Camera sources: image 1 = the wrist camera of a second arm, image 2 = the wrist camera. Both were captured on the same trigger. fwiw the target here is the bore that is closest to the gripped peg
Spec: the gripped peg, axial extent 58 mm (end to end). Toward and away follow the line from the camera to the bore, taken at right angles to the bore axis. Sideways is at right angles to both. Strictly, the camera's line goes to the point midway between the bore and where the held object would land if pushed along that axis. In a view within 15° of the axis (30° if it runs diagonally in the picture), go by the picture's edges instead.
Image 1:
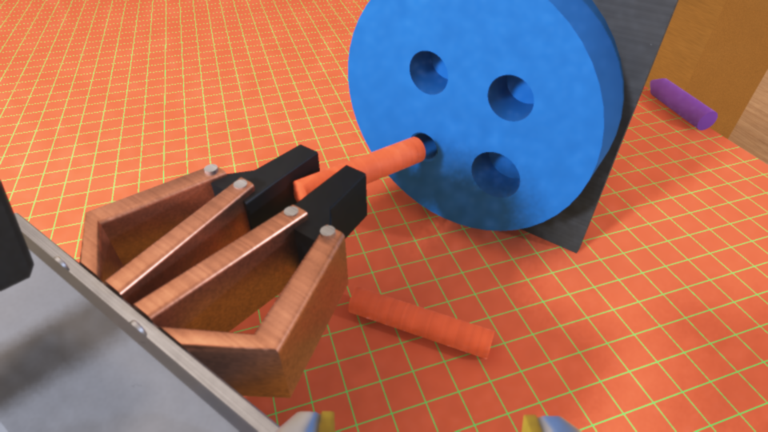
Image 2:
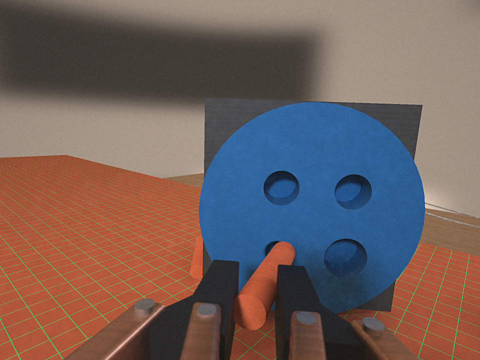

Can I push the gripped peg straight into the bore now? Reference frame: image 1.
No. Swing the gripped peg's tail end 15 deg down in the image and 5 deg closer to the camera, pivoting on its tip. Shift the gripped peg 1 mm down in the image and 6 mm farther from the camera. Then guide it straight in.
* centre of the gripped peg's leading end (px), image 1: (416, 149)
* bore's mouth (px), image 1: (423, 147)
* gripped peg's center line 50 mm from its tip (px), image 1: (318, 188)
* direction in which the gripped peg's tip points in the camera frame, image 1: [0.77, -0.36, 0.53]
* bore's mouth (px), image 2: (277, 253)
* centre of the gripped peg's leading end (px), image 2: (283, 252)
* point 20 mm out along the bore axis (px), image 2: (278, 272)
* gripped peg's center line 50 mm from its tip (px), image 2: (255, 300)
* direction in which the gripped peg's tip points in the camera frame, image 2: [0.32, -0.08, 0.94]
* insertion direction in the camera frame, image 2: [0.08, -0.19, 0.98]
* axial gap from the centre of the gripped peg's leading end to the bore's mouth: 10 mm
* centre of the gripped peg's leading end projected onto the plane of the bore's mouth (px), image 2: (282, 244)
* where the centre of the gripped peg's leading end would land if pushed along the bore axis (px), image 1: (428, 138)
